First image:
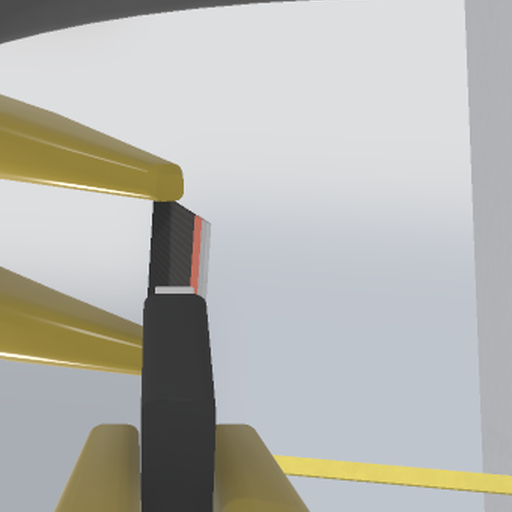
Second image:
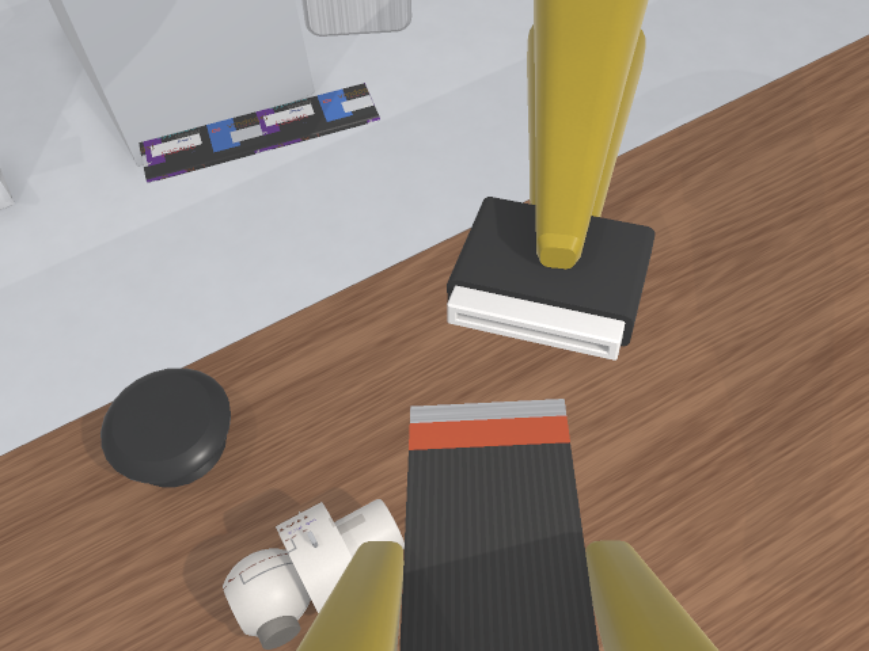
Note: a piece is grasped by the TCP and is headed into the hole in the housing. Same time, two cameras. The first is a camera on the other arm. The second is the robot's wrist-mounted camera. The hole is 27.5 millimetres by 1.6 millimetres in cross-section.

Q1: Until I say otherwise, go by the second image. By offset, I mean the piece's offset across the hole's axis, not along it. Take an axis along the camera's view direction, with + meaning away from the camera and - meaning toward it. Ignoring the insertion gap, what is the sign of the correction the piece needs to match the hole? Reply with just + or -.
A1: -
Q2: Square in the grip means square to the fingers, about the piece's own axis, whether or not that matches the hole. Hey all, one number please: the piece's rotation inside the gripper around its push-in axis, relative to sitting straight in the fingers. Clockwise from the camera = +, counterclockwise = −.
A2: -4°
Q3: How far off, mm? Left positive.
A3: 3.1 mm
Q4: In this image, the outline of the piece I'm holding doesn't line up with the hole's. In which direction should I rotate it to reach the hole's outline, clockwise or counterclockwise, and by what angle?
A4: Clockwise, 4°.
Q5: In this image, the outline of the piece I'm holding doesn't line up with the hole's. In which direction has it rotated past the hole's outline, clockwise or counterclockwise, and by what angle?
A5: Counterclockwise, 4°.
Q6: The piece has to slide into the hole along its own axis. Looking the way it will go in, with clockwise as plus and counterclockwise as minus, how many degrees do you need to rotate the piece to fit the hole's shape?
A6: +4°
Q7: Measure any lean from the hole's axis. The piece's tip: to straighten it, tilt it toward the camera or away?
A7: Toward, by 12°.
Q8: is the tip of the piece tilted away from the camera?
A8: yes
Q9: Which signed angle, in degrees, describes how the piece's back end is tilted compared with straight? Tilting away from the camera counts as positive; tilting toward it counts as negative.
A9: -12°
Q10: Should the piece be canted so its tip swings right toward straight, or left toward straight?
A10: Right
